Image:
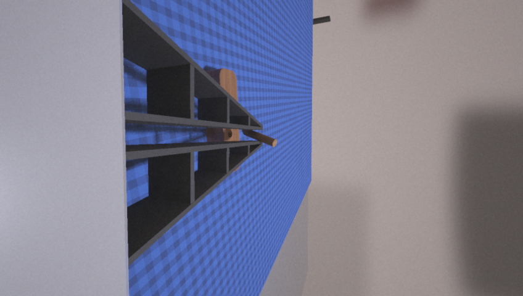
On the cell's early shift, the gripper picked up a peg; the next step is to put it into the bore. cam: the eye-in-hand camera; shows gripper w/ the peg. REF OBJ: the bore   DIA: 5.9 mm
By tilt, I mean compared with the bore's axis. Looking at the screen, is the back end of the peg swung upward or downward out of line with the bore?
downward
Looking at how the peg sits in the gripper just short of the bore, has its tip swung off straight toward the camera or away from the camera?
Its tip has swung 11° away from the camera.
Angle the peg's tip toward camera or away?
toward
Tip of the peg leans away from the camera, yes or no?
Yes
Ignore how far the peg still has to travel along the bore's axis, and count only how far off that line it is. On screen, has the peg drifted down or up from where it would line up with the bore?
Up
